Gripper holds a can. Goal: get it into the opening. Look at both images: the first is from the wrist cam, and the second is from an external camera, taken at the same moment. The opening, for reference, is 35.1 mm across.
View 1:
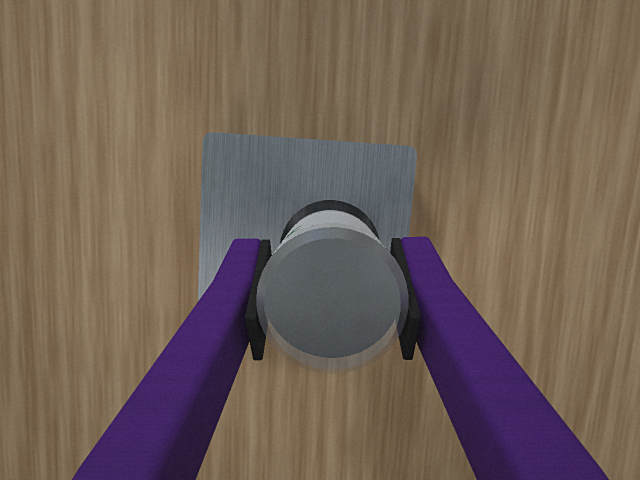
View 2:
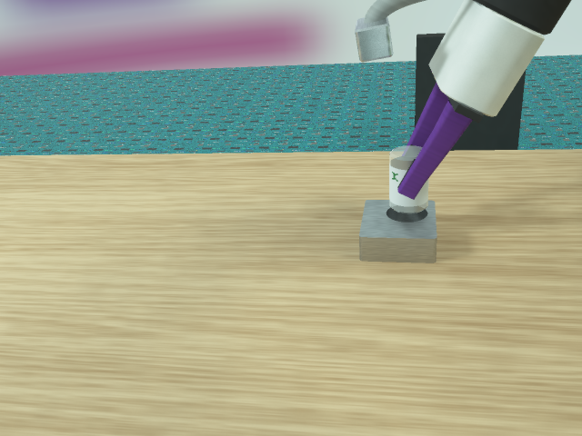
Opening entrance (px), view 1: [329, 250]
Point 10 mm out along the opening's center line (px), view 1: [330, 256]
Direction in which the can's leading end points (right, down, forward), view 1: [0.03, -0.14, 0.99]
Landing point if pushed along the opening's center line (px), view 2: [408, 213]
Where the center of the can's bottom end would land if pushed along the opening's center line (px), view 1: [330, 254]
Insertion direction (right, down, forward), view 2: [0.07, 0.89, 0.44]

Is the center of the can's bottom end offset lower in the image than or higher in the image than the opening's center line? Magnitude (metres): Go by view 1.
Lower, 0.0014 m

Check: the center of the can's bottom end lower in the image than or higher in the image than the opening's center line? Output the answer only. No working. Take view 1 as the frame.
Lower
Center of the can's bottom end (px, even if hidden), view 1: [330, 257]
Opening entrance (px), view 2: [406, 213]
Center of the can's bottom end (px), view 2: [408, 206]
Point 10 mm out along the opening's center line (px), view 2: [407, 202]
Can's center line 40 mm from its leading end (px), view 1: [331, 292]

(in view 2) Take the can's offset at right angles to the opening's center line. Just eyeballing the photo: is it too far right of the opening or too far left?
It's too far right.

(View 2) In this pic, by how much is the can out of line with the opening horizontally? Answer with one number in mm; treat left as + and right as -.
-1.4 mm
